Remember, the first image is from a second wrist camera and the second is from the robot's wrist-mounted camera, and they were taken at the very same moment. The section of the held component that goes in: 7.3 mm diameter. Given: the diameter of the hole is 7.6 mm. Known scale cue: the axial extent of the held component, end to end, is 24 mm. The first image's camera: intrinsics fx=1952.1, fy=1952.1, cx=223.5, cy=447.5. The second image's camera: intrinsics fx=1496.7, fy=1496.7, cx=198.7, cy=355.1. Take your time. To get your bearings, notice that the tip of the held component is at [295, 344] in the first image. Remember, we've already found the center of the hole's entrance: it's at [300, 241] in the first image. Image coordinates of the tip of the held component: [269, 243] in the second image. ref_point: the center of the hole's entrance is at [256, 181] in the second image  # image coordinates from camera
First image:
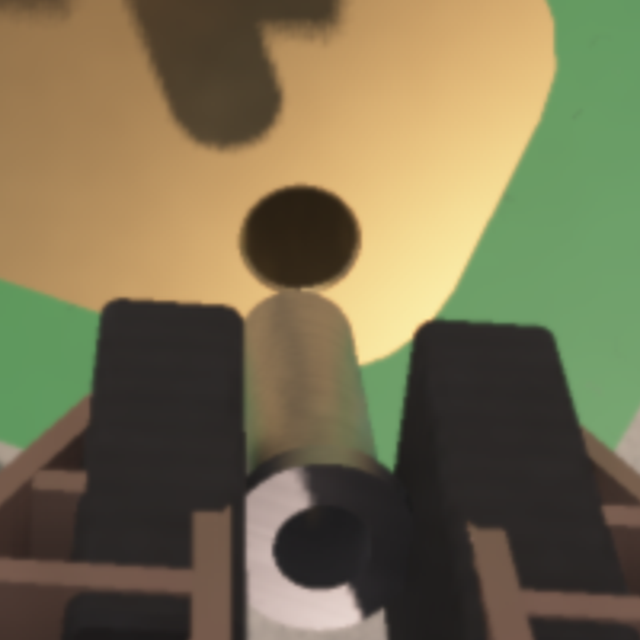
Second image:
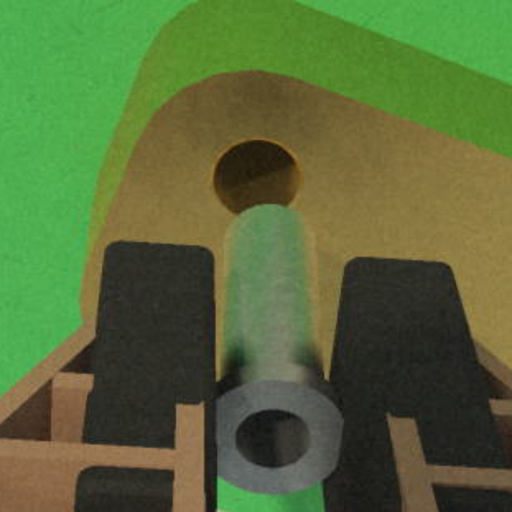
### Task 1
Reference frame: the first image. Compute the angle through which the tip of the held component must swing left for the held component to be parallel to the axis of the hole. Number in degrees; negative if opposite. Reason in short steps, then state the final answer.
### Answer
Tip at [295, 344]
20 mm back along its center line: [316, 505]
If it were straight, that would be at [305, 527]
The difference has a component of 11.9 px right
At about 18.93 px/mm, that's 11.9 / 18.93 = 0.6 mm
Its rear end leans asin(0.6 / 20) = 2° that way, so its tip points left
Final answer: -2
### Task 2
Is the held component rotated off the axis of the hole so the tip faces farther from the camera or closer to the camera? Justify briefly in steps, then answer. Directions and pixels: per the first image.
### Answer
Tip at [295, 344]
20 mm back along its center line: [316, 505]
If it were straight, that would be at [305, 527]
The difference has a component of 21.5 px closer to the camera
At about 15.65 px/mm, that's 21.5 / 15.65 = 1.4 mm
Its rear end leans asin(1.4 / 20) = 4° that way, so its tip points farther from the camera
Final answer: Farther
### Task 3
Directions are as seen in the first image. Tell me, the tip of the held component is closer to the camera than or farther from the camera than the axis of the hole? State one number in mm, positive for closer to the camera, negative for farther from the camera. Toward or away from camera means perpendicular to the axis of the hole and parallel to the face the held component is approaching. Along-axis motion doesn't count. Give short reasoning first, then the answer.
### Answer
The first image: tip at [295, 344], hole at [300, 241]
The second image: tip at [269, 243], hole at [256, 181]
Let g be the gap along the axis, d the offset away from the first image's camera, and s the offset to the right in the first image
s ≈ -0.7 mm
In the first image it looks 6.3 mm out along the axis: 0.44 g + 0.9 d + 0.01 s = 6.3
In the second image it looks 5.0 mm out along the axis: 0.43 g - 0.9 d - 0.01 s = 5.0
Solving: g = 13.0 mm, d = 0.7 mm
Final answer: -0.7
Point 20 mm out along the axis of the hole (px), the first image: [310, 392]
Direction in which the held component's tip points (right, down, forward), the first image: [-0.02, -0.47, 0.88]
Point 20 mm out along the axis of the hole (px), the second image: [264, 296]
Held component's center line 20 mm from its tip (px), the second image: [272, 397]
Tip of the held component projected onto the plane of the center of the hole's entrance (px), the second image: [264, 173]
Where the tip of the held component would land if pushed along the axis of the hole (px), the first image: [290, 250]
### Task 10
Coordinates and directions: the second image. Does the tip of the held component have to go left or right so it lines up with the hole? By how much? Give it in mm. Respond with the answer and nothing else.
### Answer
Left, 0.7 mm
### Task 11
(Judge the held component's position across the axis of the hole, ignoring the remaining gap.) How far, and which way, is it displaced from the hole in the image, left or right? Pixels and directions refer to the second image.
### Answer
0.7 mm right
